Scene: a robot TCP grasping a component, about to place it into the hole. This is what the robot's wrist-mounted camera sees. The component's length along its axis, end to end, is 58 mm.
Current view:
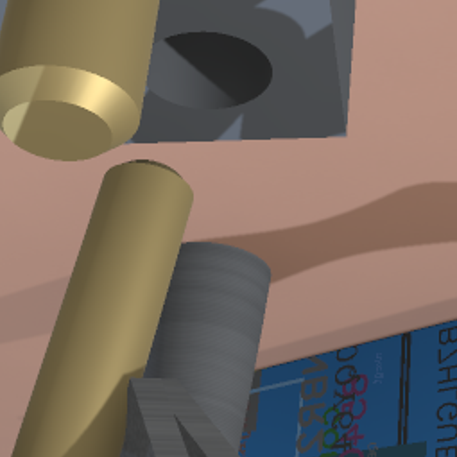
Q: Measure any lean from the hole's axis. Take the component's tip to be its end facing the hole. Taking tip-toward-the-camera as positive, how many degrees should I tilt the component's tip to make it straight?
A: 1.8 degrees
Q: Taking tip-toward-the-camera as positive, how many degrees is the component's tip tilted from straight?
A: -1.8 degrees
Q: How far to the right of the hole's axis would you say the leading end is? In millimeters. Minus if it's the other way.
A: -4
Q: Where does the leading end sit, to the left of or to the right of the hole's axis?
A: left
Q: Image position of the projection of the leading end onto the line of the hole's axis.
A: [198, 115]
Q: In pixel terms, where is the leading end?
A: [151, 178]
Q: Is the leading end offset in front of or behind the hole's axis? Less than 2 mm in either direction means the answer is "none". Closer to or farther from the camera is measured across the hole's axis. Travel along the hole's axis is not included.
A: behind
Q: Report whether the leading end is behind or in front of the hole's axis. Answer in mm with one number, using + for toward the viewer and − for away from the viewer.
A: -13
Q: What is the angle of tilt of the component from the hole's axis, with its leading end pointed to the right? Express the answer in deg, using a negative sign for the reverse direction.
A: 7.0
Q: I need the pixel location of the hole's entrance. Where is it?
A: [204, 72]
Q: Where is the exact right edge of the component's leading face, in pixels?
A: [183, 185]
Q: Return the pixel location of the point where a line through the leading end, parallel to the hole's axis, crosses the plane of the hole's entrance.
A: [157, 138]
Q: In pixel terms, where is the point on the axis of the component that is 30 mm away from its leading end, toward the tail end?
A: [74, 426]
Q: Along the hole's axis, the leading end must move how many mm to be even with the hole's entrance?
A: 5 mm
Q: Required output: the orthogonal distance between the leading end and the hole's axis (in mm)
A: 14 mm
